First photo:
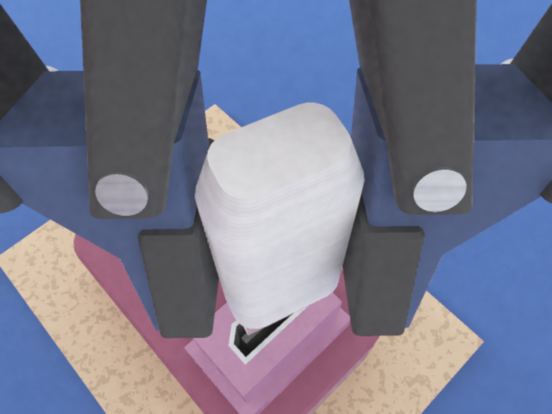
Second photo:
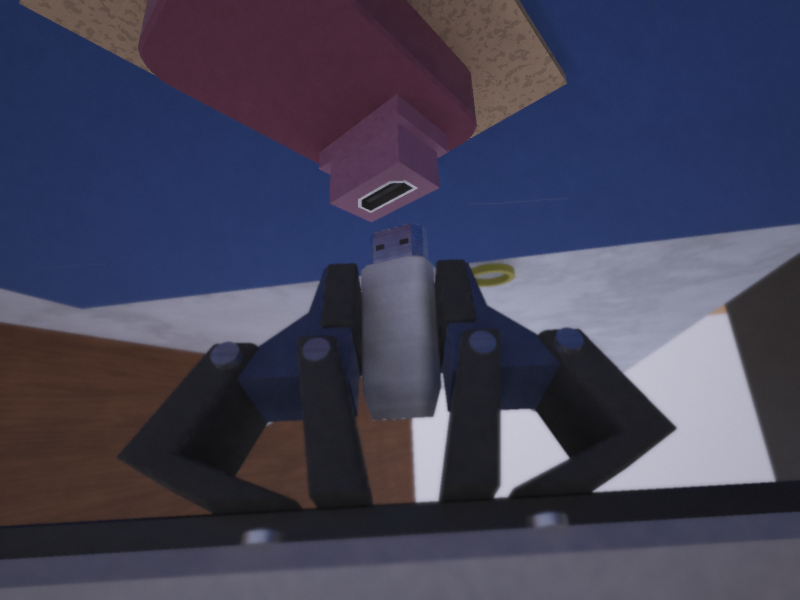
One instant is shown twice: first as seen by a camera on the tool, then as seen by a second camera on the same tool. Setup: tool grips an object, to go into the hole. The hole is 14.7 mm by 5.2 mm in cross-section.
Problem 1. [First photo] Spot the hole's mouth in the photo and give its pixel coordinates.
(267, 317)

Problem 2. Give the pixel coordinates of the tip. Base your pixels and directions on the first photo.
(281, 303)

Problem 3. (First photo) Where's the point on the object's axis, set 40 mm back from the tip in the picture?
(279, 164)

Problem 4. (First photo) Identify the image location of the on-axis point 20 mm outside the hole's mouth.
(263, 277)

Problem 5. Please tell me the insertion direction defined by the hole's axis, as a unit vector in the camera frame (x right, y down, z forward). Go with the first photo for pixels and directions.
[0.02, 0.48, 0.88]

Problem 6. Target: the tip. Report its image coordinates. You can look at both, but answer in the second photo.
(395, 231)

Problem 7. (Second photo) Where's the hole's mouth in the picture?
(383, 195)

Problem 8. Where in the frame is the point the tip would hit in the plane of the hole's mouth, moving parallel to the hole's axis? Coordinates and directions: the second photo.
(394, 196)

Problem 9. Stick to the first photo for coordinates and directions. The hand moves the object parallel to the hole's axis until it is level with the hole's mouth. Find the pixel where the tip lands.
(282, 320)

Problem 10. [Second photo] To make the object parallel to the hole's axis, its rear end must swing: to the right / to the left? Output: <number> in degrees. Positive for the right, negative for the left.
0

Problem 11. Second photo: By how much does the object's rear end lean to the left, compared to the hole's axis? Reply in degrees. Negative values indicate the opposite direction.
0

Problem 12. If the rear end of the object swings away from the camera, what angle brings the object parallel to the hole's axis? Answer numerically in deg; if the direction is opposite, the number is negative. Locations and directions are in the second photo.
0

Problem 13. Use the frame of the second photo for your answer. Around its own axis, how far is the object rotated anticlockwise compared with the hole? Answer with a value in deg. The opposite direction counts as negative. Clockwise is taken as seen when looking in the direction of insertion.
-17

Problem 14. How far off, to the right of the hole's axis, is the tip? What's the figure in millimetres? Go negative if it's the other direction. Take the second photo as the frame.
+3

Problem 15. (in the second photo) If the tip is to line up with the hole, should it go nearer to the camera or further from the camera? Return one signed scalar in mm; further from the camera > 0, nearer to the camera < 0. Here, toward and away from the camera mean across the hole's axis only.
0

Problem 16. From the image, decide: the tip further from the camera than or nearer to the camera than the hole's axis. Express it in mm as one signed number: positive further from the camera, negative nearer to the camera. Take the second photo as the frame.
0

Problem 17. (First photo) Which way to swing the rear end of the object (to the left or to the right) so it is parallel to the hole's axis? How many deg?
0°
